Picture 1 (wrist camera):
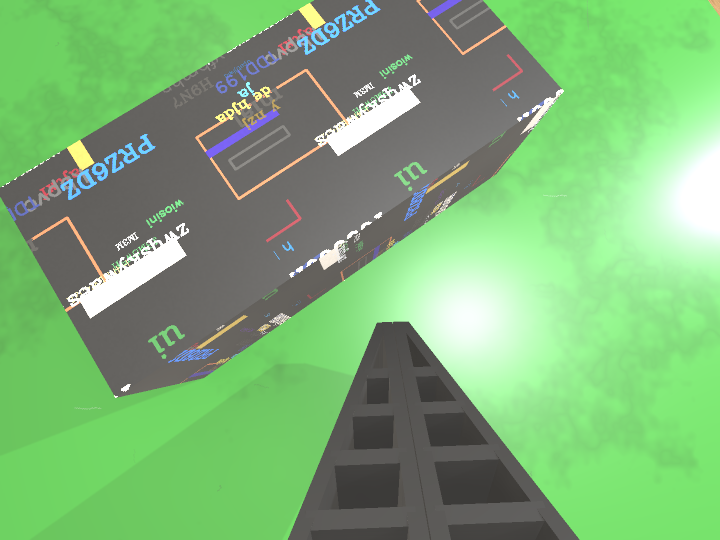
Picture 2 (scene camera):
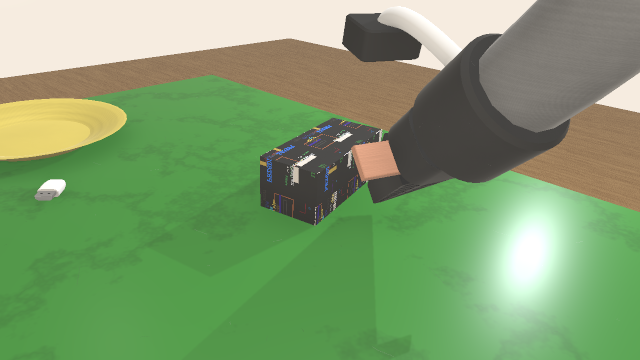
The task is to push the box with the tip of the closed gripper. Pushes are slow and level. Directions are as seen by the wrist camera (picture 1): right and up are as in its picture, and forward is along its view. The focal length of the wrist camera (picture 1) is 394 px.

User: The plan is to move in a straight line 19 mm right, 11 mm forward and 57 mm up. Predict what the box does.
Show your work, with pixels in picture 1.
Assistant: The push goes from [392, 344] to [447, 163].
In picture 1, it goes mostly up.
The center of mass is at [302, 180]. Projected to the push's height, it's at [306, 192].
The push's line passes right of the center of mass.
Pushing up, right of the center of mass, turns it counterclockwise.
Answer: It slides, and turns counterclockwise by about 15° (seen from above).

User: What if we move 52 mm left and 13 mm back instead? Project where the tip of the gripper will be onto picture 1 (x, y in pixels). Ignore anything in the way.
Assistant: [199, 353]
